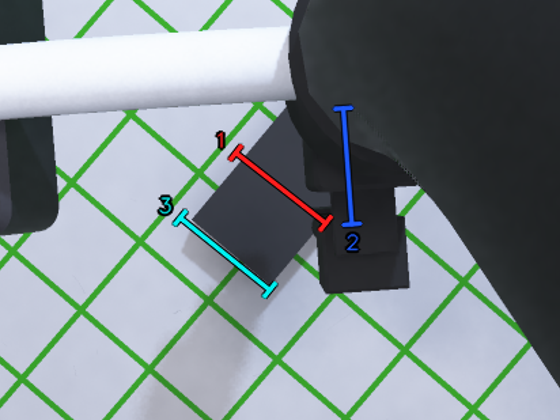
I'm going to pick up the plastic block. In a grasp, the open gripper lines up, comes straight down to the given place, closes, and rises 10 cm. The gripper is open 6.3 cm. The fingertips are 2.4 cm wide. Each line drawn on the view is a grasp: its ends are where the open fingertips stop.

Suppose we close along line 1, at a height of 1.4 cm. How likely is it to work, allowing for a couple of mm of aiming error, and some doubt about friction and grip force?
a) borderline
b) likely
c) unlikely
b
